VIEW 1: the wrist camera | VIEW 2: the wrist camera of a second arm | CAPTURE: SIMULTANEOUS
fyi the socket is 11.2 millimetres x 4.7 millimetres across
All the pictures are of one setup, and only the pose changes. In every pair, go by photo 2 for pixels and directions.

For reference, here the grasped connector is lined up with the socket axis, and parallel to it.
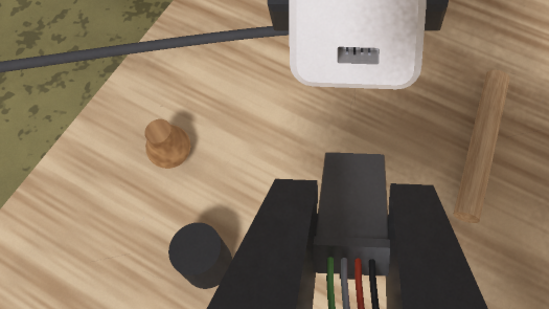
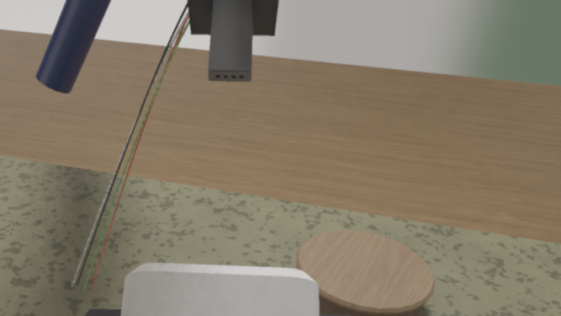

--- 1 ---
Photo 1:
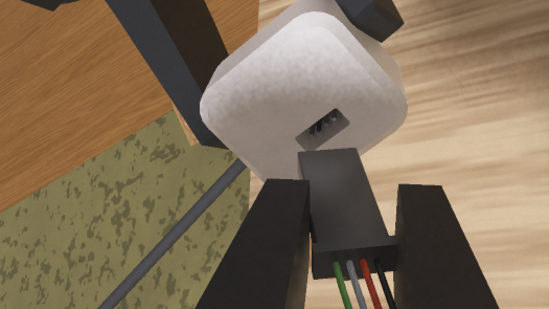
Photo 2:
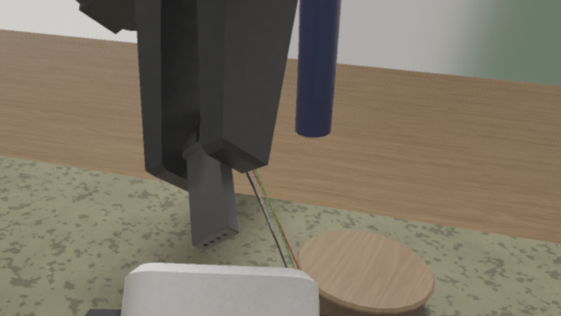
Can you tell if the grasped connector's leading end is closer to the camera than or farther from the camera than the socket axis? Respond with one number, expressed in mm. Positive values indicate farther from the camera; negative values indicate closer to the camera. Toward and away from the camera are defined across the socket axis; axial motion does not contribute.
0.5

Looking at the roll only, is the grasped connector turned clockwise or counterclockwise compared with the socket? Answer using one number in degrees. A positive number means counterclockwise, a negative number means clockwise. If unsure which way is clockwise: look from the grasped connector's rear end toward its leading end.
-41.2

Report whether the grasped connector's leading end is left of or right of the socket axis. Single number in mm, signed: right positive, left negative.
-1.5

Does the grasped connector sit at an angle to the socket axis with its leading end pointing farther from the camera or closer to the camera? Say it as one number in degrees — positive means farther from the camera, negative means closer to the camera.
-9.0
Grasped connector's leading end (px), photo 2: (215, 240)

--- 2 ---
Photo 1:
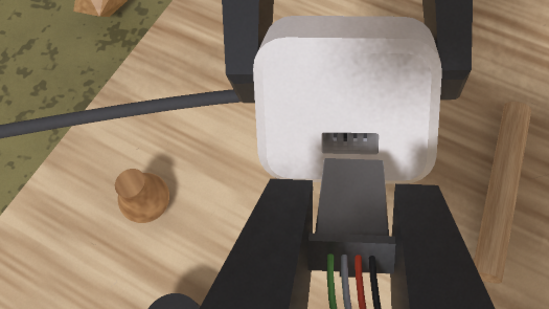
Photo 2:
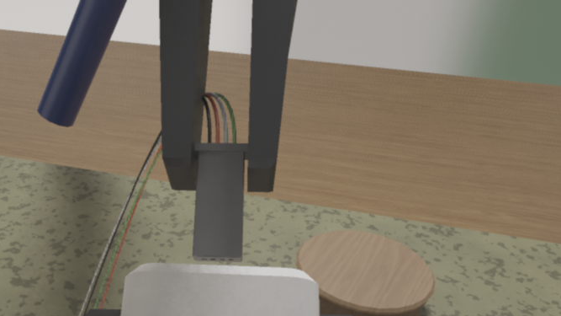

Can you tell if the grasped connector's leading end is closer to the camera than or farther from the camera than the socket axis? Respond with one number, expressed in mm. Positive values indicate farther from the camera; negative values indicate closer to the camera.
1.3

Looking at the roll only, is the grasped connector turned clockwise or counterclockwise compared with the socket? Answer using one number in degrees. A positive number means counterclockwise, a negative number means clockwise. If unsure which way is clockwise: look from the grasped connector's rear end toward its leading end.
-1.3

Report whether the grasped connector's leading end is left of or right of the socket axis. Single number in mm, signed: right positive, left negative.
-0.8

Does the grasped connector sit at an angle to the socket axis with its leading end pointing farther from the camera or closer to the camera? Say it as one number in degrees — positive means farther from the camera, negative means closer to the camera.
3.9
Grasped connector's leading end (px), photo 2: (217, 259)

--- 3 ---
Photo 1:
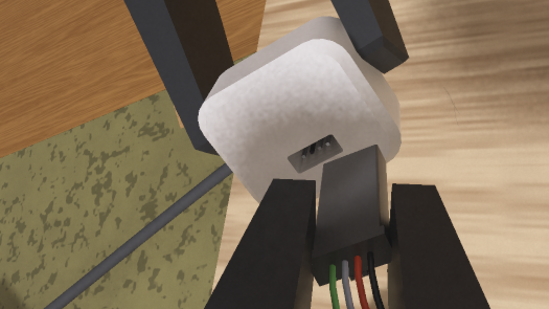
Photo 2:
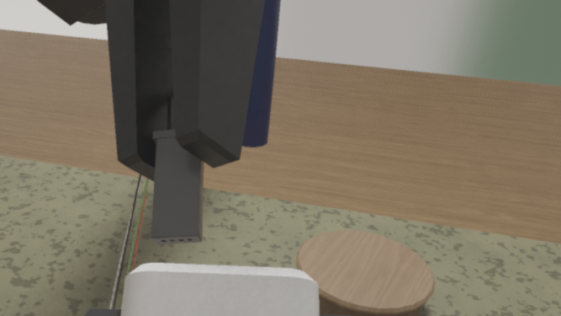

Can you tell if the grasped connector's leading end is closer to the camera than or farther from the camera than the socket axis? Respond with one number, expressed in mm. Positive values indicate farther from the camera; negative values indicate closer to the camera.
1.0

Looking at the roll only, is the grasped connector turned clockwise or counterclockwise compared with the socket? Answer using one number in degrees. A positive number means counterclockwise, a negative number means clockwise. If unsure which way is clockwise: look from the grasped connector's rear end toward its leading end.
-8.0

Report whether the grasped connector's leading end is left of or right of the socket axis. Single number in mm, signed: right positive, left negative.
-10.1

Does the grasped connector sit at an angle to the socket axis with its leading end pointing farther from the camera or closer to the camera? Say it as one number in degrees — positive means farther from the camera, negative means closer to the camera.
0.0
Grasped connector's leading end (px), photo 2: (176, 240)

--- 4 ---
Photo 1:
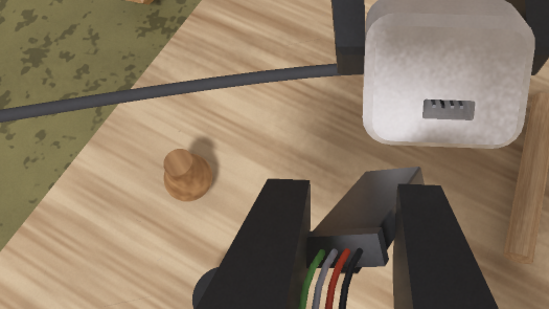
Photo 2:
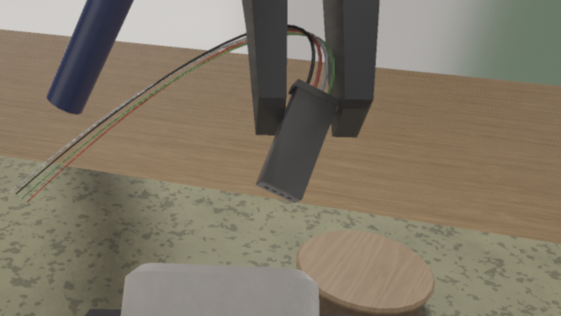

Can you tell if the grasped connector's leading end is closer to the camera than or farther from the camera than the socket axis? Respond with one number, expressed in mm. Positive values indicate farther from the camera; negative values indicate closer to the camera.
3.1

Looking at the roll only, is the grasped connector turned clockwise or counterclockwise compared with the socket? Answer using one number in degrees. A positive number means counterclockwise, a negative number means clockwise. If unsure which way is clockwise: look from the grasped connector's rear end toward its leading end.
16.9

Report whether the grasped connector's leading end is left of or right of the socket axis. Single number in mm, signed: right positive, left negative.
12.6

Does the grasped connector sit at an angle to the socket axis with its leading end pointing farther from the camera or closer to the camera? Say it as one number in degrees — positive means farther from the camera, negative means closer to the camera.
7.4
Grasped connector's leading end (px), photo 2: (278, 192)

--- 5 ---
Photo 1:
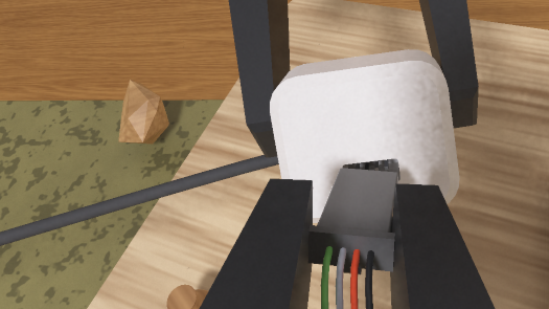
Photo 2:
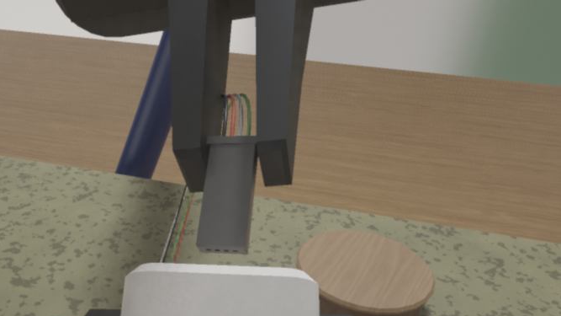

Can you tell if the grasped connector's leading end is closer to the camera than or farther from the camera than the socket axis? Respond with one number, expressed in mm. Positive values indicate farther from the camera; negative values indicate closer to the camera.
-1.6

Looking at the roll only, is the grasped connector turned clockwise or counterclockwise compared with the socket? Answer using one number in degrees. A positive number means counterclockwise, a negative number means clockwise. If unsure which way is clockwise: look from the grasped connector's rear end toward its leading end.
-10.6

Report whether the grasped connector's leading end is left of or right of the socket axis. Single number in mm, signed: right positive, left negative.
0.1

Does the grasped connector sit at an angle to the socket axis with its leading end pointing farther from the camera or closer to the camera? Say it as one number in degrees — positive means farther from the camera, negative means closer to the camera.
0.2
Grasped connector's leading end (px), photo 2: (221, 250)
